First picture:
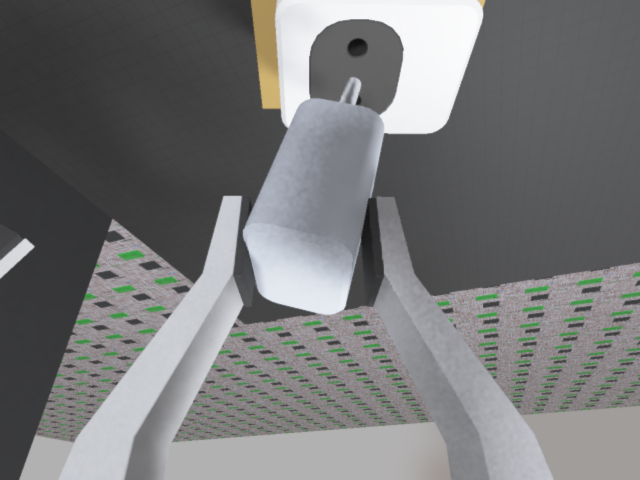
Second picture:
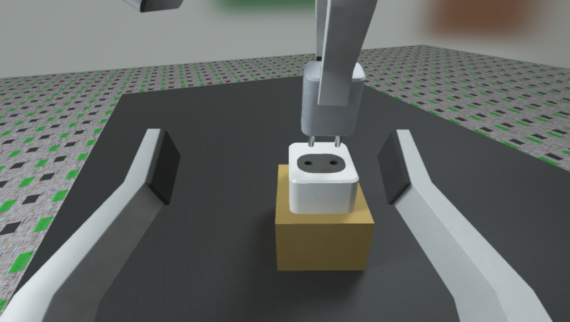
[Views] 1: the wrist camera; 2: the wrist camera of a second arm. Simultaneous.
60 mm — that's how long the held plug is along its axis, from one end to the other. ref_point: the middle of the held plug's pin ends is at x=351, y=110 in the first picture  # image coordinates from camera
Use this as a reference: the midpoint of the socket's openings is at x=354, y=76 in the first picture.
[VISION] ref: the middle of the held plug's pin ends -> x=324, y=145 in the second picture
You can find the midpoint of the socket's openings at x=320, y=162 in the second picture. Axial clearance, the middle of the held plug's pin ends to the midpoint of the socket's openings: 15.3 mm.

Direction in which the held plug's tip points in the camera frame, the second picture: [0.00, 0.72, 0.69]
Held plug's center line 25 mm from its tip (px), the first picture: x=332, y=168
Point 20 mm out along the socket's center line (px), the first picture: x=358, y=116

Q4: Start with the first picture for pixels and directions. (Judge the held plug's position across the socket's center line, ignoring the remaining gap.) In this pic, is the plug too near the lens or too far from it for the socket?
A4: Too far

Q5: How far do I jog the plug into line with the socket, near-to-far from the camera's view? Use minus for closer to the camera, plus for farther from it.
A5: -1.1 mm
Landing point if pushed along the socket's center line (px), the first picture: x=348, y=80

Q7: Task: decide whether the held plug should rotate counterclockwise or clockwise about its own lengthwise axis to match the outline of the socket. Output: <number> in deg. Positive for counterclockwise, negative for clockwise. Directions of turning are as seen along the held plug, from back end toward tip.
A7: 0
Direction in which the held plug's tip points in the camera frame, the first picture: [0.25, -0.80, 0.55]

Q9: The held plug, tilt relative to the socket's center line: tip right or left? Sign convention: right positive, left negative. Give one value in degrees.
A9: 15

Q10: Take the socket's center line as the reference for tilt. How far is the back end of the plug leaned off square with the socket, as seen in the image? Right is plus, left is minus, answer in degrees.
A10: -15°
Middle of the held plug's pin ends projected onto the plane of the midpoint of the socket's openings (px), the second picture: x=323, y=164
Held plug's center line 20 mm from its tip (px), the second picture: x=327, y=123

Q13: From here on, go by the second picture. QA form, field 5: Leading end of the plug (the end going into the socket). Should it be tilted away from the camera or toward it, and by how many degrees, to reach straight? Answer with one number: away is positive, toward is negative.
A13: -15°

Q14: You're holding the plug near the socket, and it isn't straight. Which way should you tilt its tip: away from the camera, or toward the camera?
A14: toward
